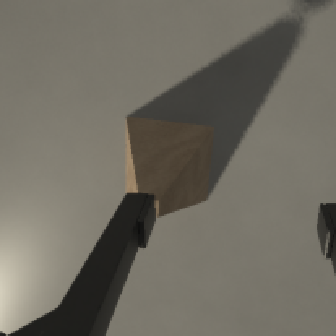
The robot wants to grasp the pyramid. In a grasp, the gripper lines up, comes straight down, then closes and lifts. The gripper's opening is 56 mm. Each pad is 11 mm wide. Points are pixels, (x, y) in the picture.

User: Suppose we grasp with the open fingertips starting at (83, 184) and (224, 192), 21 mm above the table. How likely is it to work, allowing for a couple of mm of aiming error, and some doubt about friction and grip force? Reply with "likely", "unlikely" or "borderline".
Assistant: likely
